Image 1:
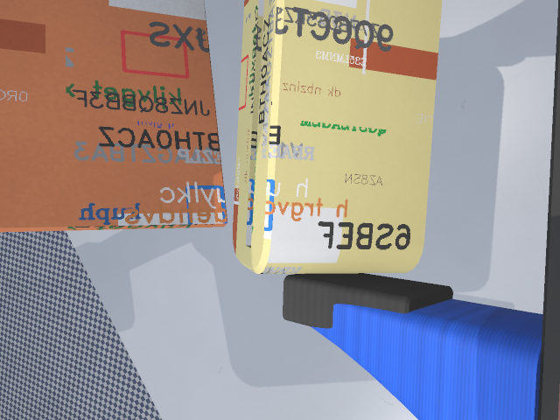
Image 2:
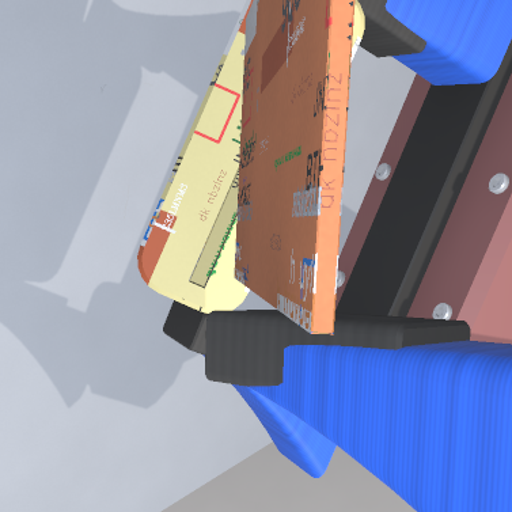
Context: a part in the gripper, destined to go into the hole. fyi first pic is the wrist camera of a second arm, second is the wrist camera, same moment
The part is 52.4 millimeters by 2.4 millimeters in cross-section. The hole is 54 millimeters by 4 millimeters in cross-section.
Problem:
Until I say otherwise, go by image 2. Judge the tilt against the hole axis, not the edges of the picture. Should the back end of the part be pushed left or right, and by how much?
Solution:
Left, 3°
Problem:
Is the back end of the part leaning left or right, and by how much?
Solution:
Right, 3°
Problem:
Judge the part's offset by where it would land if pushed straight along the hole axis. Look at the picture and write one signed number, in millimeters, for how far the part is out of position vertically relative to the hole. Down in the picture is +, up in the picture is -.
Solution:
-3 mm
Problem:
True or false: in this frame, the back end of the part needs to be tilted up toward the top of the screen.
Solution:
True
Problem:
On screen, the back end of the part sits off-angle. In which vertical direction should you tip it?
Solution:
Up
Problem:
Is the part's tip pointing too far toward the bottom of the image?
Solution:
No
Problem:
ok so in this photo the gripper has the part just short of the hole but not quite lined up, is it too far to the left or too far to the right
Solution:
too far to the left
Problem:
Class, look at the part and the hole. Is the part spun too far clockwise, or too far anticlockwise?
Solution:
anticlockwise
